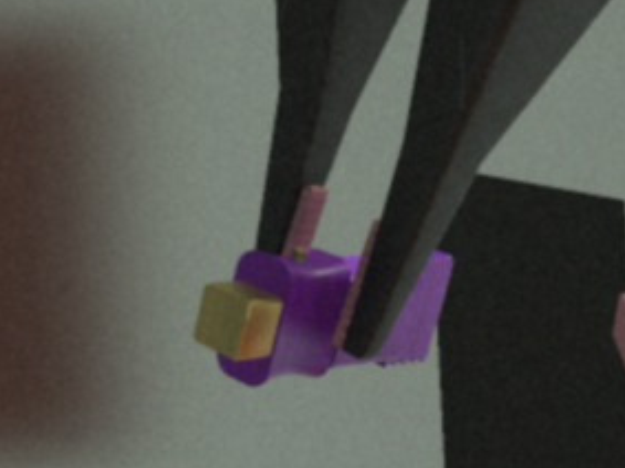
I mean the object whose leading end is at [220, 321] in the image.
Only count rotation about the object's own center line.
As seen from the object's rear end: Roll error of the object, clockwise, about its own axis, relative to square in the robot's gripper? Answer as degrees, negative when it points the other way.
5
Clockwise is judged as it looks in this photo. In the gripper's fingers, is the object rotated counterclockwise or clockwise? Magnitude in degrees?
5° counterclockwise
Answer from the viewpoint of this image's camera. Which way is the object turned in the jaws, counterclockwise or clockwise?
Counterclockwise
